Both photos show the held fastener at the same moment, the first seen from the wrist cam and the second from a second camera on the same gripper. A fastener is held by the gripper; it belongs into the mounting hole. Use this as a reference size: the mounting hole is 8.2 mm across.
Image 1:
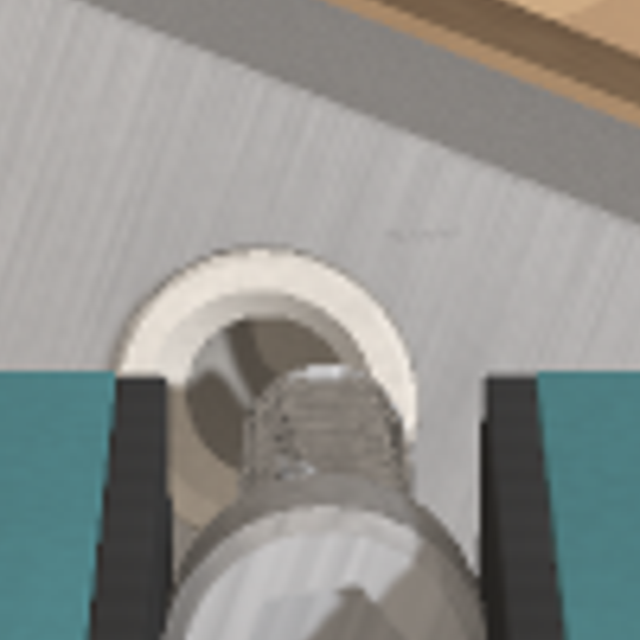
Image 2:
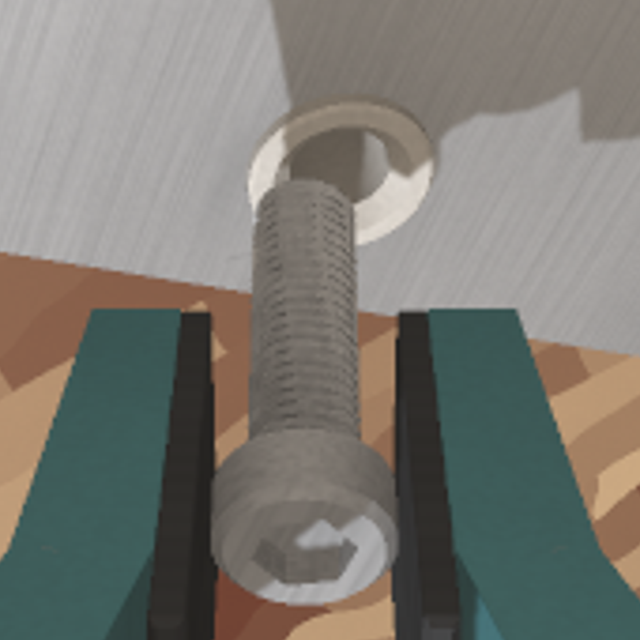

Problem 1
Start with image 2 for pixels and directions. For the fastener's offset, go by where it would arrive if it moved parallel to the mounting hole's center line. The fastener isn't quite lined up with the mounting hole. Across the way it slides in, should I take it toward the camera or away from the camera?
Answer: away
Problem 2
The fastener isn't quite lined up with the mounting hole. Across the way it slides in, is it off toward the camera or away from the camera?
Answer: toward
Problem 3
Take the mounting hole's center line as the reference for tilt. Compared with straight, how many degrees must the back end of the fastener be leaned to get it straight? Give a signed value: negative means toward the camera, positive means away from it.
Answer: +3°
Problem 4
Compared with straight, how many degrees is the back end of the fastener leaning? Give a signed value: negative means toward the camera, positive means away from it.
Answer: -3°
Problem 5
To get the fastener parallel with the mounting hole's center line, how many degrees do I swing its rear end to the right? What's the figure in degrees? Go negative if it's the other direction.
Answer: 9
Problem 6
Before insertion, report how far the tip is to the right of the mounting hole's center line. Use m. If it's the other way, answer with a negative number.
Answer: -0.0036
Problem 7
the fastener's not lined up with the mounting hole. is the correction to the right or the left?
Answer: to the right
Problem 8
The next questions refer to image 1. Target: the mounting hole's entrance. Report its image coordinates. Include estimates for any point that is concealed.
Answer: (262, 404)
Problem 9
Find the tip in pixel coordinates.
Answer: (325, 441)
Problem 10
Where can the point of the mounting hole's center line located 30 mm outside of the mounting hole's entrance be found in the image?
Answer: (132, 569)
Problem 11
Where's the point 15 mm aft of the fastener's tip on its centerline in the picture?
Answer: (325, 529)
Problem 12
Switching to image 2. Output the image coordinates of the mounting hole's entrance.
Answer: (343, 181)
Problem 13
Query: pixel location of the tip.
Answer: (304, 215)
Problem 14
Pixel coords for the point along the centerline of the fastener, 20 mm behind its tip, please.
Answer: (304, 399)
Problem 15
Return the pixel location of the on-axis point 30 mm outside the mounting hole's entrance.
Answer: (416, 461)
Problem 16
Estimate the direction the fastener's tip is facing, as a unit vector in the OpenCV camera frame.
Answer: [0.00, -0.72, 0.70]
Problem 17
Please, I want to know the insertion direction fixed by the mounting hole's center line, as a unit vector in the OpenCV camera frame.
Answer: [-0.16, -0.72, 0.68]
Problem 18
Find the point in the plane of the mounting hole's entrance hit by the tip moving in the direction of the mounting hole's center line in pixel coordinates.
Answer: (295, 179)
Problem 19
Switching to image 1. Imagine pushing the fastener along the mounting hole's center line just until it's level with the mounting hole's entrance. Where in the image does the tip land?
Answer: (338, 421)
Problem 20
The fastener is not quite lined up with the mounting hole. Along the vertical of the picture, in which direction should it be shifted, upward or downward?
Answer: Upward
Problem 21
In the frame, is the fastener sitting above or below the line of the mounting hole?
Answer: Below
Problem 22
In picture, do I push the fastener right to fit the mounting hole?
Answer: No
